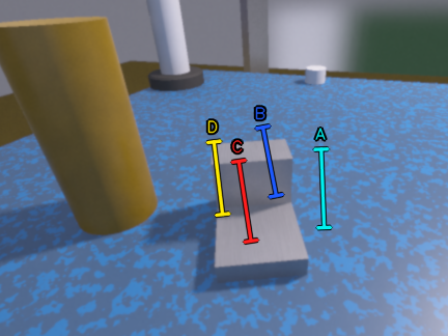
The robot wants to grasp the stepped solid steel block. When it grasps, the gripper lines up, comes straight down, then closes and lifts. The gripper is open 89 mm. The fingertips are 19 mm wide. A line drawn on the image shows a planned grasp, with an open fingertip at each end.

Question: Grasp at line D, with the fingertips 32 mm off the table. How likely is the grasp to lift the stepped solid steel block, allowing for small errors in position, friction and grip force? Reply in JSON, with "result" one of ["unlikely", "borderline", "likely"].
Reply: {"result": "likely"}
